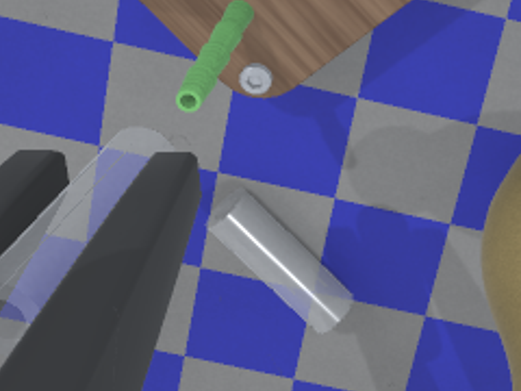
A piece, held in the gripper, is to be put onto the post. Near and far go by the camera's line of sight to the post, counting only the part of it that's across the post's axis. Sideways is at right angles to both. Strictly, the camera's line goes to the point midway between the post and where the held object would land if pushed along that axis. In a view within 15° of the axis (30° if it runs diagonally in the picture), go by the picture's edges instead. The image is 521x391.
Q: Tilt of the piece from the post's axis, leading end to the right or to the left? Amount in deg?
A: 7.3 degrees right

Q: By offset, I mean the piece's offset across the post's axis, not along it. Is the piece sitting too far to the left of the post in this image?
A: Yes

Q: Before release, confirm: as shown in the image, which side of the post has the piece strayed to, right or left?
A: Left

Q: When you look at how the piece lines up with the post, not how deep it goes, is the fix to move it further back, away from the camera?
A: Yes

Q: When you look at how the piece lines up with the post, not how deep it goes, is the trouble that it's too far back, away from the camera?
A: No
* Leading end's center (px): (145, 157)
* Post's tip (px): (188, 101)
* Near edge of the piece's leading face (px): (160, 132)
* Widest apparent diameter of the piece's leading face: 74 px
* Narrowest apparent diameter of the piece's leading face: 58 px
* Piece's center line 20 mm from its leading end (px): (59, 256)

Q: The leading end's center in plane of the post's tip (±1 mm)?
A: No
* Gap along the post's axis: 17.3 mm
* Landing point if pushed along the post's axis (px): (186, 89)
